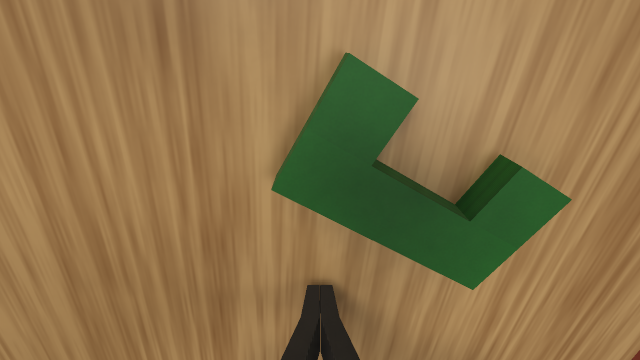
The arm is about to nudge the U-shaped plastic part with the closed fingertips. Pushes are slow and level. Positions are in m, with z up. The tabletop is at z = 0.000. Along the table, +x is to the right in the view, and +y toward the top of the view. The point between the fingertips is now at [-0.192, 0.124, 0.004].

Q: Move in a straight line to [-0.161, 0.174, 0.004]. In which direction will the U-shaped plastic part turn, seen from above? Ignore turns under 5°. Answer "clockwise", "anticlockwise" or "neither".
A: neither

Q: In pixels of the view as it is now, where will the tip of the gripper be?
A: [399, 207]

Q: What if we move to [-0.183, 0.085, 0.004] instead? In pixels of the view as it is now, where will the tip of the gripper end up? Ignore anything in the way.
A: [336, 358]

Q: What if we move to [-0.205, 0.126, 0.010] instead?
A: [287, 310]

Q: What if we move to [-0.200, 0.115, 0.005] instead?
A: [301, 318]

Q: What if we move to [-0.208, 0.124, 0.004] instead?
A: [283, 302]
